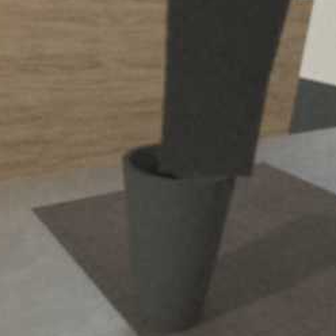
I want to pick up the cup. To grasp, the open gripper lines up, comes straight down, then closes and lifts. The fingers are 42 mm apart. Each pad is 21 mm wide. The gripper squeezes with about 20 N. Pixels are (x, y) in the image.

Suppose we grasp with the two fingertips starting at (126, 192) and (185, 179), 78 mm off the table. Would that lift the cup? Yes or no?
No
